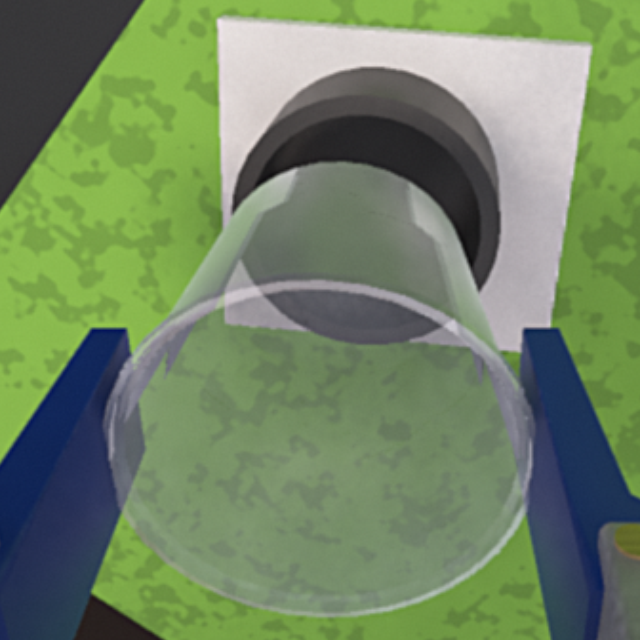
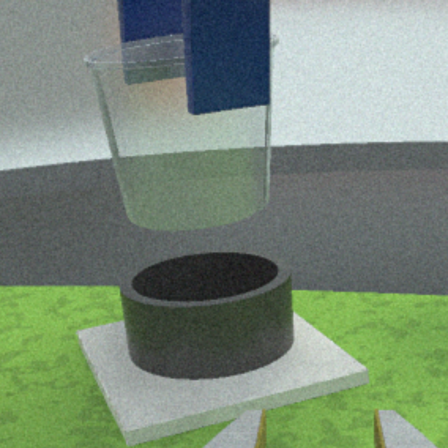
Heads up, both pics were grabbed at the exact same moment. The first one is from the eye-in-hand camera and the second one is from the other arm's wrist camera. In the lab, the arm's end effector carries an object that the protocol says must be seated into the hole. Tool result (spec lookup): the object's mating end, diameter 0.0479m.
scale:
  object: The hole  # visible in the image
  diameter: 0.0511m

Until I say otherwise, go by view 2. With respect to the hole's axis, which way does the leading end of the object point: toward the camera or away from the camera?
away
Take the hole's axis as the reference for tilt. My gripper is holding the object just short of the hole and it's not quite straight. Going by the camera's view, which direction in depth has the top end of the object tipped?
Toward the camera
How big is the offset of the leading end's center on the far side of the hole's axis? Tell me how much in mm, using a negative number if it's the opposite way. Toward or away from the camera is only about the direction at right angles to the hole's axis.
1.6
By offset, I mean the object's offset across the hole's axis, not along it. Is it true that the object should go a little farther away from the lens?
No
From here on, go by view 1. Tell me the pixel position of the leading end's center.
[341, 276]
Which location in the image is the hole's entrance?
[364, 228]
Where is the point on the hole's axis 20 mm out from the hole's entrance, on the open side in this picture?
[352, 267]
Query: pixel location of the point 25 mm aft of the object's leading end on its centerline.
[333, 349]
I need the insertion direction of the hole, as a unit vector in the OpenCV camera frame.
[0.09, -0.42, 0.90]
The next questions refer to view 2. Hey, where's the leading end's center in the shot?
[197, 203]
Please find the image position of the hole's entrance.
[204, 274]
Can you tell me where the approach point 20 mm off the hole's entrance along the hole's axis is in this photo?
[199, 218]
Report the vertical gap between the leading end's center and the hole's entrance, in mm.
24.8 mm
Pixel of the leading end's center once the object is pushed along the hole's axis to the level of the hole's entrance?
[204, 273]
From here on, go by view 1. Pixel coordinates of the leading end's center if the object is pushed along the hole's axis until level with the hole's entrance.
[357, 226]
